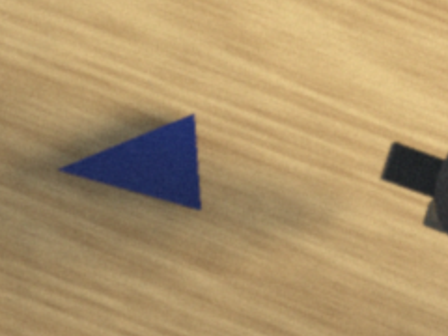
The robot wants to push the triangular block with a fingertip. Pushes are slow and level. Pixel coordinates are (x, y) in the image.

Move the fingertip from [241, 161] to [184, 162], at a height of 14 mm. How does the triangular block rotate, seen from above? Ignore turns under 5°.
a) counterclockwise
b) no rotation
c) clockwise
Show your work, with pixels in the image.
In the image, it goes mostly left.
The center of mass is at [150, 165].
The push's line passes through the center of mass.
Pushing left, through the center of mass, slides it with almost no turn.
Answer: b
